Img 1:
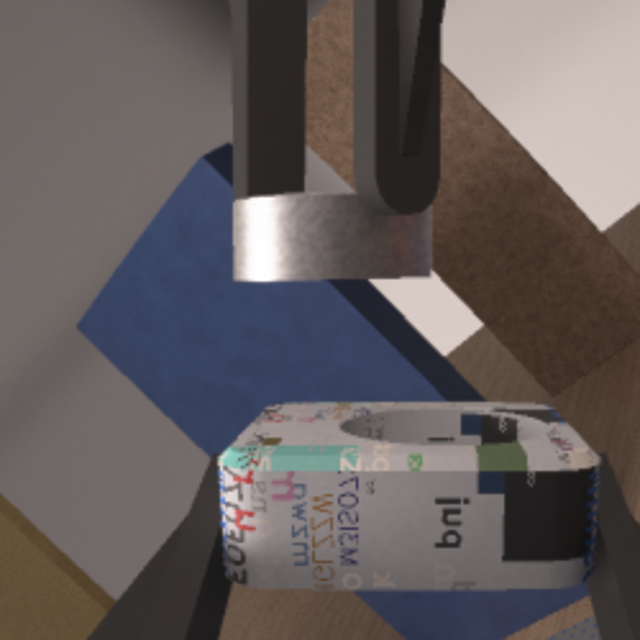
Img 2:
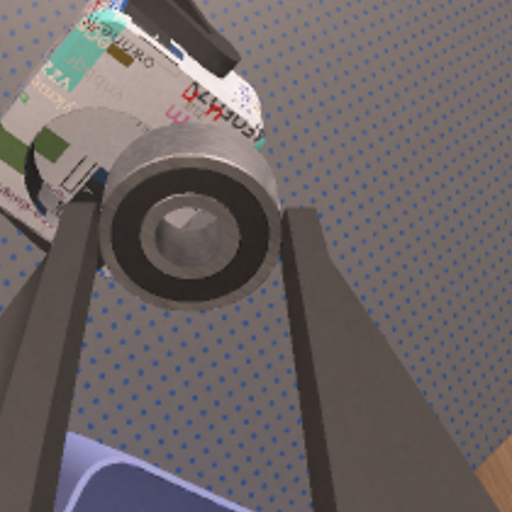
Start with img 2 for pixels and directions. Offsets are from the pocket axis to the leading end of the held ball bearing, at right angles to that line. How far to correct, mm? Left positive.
17.7 mm

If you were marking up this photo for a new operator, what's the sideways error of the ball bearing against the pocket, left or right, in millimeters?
Right, 17.7 mm

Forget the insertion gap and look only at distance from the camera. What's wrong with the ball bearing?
Too close to the camera.

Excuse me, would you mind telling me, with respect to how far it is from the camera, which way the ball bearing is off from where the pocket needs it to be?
Too near the camera
